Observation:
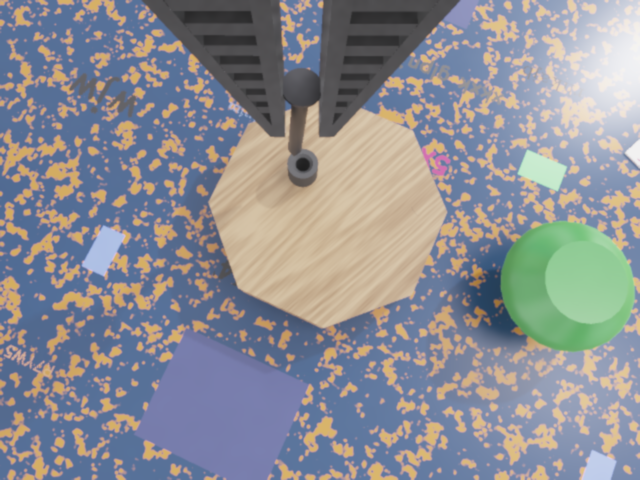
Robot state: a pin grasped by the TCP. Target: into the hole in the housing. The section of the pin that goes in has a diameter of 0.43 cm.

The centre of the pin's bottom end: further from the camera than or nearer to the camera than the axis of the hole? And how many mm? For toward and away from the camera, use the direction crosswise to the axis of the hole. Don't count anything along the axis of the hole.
0.6 mm further
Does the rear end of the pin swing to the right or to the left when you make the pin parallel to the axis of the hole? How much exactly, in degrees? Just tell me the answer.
3° left
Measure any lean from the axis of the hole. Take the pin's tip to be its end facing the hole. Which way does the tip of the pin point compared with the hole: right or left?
Left
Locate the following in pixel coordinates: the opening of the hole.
[302, 163]
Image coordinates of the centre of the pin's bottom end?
[293, 155]
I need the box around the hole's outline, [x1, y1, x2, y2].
[295, 156, 310, 170]
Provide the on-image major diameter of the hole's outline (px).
15
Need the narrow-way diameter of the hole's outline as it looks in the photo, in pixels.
14
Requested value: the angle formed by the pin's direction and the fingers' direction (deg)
3
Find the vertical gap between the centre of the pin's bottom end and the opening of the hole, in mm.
6.1
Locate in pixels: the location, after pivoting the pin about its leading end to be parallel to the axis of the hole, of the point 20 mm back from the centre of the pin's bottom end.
[292, 129]
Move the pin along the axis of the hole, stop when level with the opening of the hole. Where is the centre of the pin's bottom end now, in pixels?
[294, 162]
